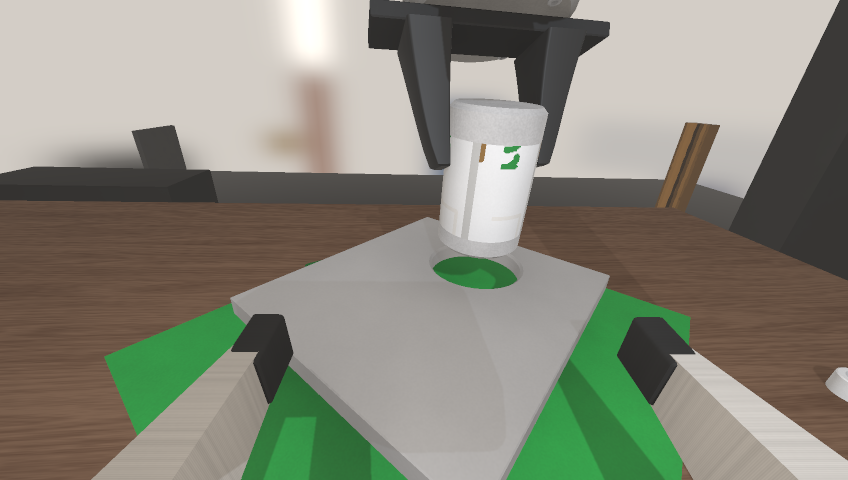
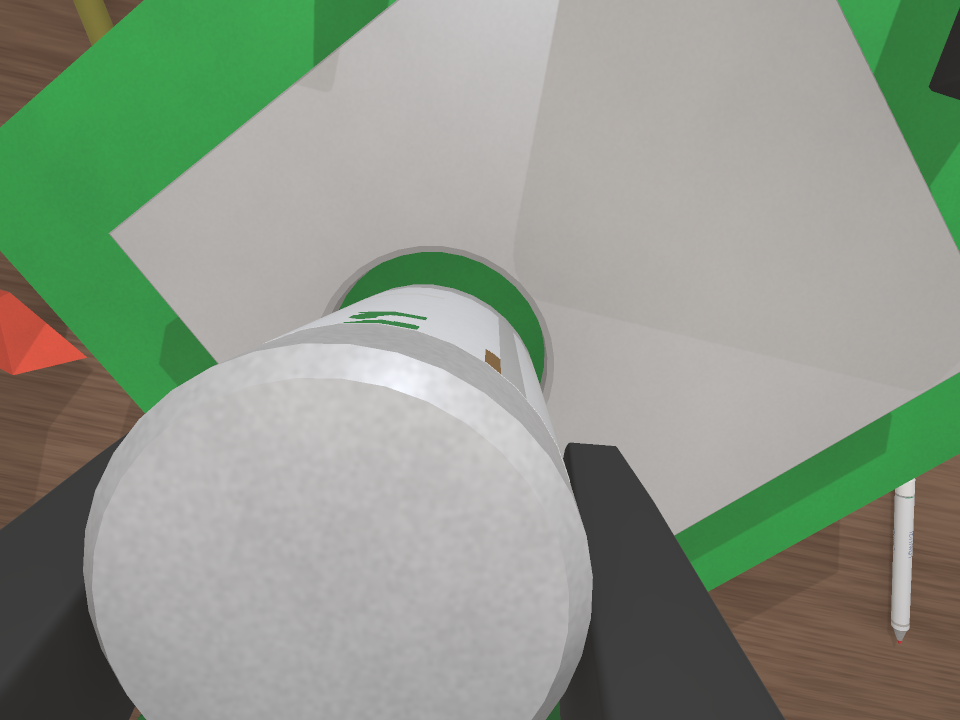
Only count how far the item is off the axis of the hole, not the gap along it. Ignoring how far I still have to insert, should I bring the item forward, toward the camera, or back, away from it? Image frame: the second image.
I should bring it forward.
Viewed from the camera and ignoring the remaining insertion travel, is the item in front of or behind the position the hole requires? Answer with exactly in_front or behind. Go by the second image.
behind
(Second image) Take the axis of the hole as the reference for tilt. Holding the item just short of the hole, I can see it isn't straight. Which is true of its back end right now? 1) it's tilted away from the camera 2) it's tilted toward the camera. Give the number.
2
